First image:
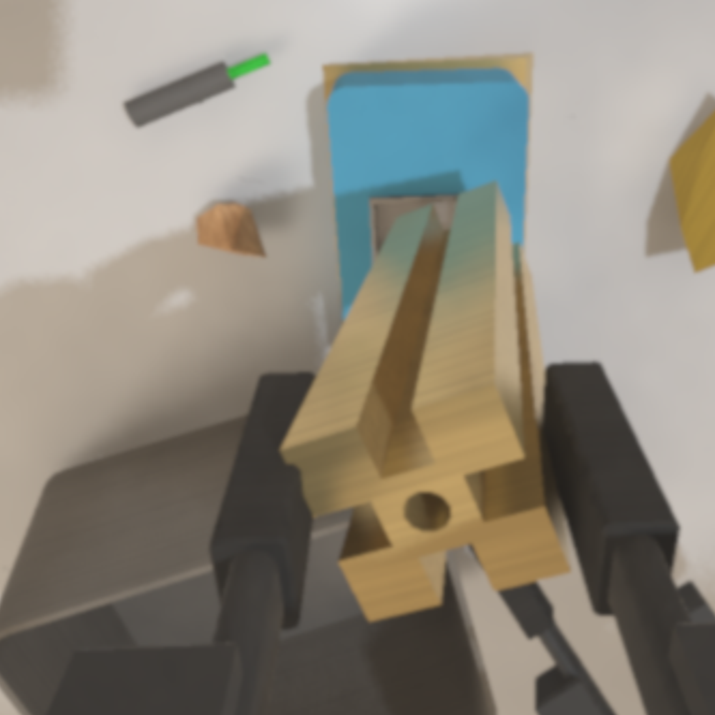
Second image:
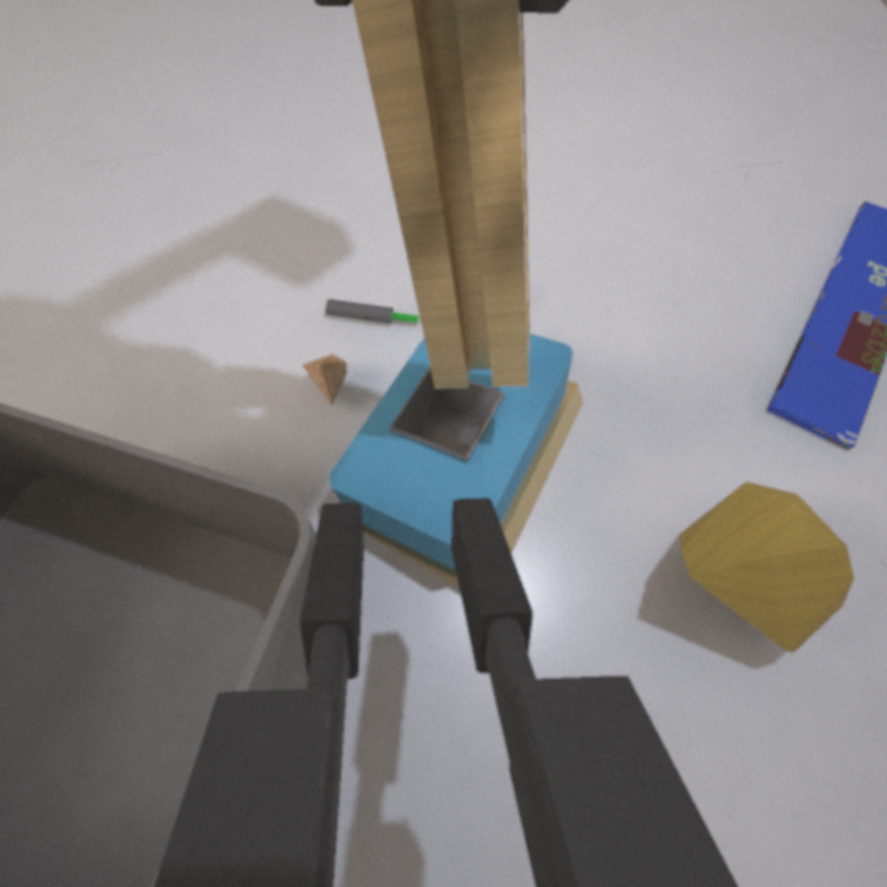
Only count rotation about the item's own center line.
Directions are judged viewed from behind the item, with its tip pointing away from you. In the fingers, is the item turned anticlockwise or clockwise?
Anticlockwise
